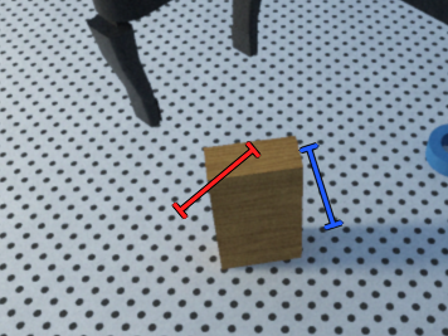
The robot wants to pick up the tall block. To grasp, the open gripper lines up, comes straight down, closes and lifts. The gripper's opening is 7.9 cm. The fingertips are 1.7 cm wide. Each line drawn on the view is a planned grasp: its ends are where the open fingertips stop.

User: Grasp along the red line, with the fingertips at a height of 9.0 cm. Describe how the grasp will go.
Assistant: It slips out as the fingers close.
